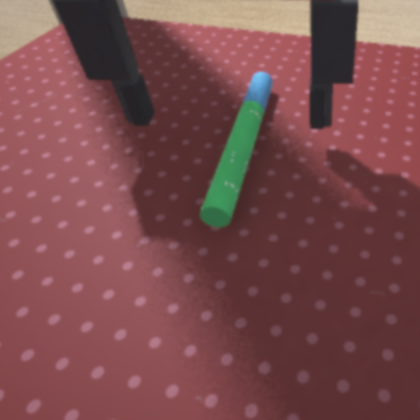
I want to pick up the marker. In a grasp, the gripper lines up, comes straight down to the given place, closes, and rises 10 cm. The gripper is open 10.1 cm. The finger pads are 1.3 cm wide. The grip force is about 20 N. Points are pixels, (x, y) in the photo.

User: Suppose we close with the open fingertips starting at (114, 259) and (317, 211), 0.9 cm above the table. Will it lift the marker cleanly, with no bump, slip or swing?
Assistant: No.
